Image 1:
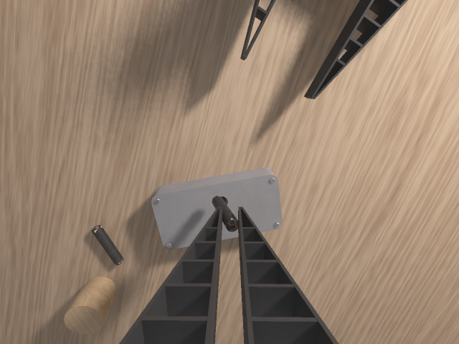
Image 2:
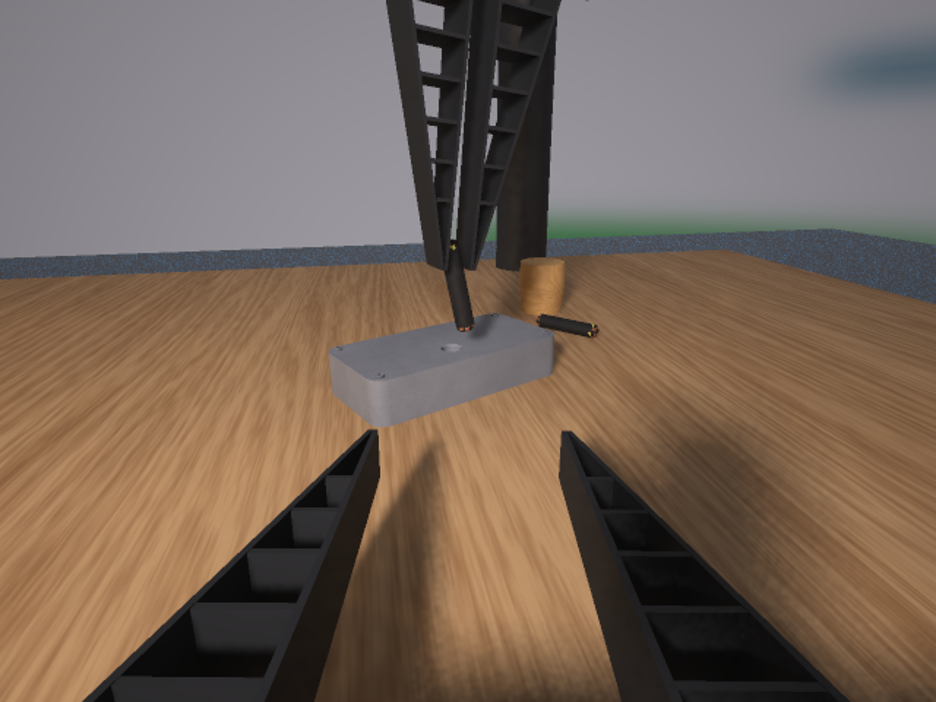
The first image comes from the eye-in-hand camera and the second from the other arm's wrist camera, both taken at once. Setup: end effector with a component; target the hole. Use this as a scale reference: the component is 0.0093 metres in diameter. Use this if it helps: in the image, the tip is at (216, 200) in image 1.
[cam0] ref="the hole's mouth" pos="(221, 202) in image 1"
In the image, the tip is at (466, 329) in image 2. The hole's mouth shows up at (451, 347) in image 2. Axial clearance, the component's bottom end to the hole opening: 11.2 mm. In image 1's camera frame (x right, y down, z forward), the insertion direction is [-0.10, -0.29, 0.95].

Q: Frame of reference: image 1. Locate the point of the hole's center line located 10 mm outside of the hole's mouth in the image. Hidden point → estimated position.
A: (222, 207)
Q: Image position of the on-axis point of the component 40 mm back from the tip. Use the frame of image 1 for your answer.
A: (231, 223)
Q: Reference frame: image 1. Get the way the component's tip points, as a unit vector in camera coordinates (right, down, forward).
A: [-0.30, -0.29, 0.91]
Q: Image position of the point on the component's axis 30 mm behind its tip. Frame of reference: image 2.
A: (454, 271)
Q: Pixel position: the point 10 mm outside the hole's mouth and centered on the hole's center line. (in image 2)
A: (451, 329)
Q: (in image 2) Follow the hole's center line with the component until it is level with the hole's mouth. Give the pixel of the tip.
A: (466, 350)
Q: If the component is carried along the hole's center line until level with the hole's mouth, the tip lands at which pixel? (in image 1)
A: (216, 195)
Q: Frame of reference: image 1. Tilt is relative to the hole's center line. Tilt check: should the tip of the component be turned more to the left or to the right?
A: right
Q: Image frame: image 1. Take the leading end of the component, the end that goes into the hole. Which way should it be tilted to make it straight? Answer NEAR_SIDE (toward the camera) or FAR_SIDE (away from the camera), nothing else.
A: FAR_SIDE
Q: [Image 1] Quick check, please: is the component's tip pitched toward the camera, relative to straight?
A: Yes
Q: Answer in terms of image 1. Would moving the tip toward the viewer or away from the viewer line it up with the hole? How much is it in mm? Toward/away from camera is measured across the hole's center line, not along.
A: Away, 8 mm
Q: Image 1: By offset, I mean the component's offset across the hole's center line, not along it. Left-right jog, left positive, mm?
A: -4 mm
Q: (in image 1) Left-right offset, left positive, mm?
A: 4 mm
